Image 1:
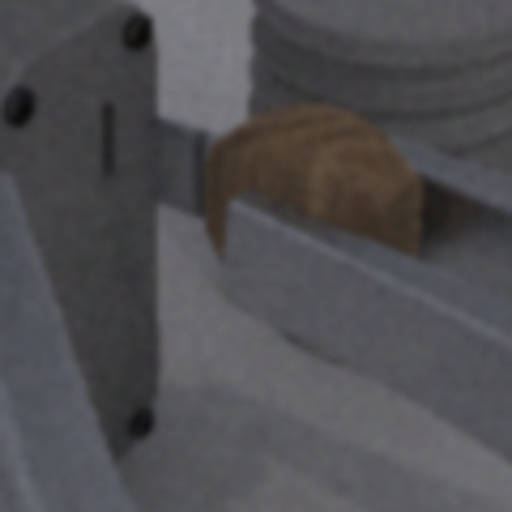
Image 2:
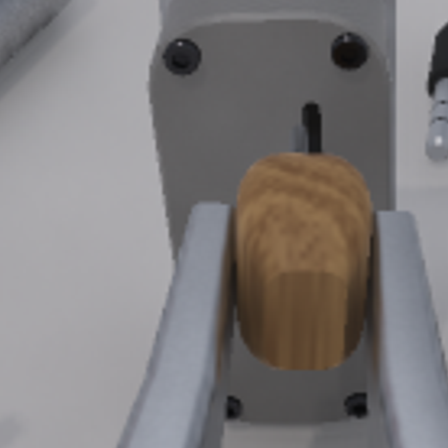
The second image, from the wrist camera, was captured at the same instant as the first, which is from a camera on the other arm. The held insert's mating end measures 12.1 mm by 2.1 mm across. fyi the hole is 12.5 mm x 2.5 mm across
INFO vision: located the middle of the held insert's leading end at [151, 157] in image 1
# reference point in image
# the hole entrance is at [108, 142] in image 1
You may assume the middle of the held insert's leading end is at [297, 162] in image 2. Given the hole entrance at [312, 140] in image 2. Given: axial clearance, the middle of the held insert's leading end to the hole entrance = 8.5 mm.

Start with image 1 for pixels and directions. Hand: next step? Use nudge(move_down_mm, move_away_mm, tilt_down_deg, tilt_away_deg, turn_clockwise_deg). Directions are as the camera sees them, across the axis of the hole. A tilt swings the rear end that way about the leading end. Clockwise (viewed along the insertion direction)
nudge(0.4, 2.6, 4, 0, -5)
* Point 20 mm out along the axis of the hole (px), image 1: [235, 197]
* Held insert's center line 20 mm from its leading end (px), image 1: [291, 204]
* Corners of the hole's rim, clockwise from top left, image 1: [101, 106], [113, 98], [115, 176], [103, 185]
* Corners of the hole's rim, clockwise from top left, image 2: [301, 103], [320, 102], [323, 176], [305, 176]
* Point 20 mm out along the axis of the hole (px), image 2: [309, 226]
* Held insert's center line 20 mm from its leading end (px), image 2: [301, 248]
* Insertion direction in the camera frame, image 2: [-0.04, -0.59, 0.81]
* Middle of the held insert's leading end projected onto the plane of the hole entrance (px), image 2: [299, 128]
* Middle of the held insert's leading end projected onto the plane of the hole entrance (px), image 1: [99, 135]
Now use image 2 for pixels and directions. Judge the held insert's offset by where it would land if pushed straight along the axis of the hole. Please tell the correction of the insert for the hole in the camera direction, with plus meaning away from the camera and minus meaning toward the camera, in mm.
+2 mm
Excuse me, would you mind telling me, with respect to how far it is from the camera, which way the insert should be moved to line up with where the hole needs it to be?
Farther from the camera
